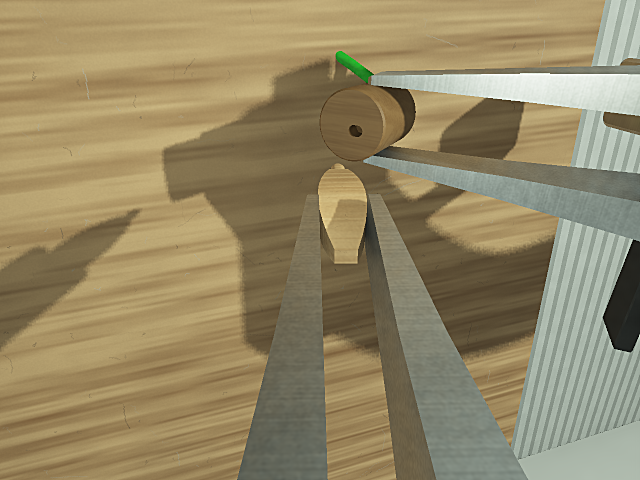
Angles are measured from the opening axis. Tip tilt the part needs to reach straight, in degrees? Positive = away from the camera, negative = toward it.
-20°
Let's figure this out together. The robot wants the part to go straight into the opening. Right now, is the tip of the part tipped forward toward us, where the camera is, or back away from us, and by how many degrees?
Back away from us, 20 degrees.
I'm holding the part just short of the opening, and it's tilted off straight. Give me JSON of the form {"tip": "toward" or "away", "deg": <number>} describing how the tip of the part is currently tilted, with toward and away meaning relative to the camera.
{"tip": "away", "deg": 20}
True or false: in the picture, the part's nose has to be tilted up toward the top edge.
False
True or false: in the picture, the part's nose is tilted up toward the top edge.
True
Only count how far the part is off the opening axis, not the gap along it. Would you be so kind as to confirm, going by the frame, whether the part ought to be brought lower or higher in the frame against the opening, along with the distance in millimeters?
Higher, 7.2 mm
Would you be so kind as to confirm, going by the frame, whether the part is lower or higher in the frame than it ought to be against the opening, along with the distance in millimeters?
Lower, 7.2 mm
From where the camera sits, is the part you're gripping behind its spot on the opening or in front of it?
Behind
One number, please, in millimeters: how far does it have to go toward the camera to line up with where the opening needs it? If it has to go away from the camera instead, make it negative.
+5.2 mm
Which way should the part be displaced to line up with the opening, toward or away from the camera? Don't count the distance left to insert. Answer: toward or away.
toward
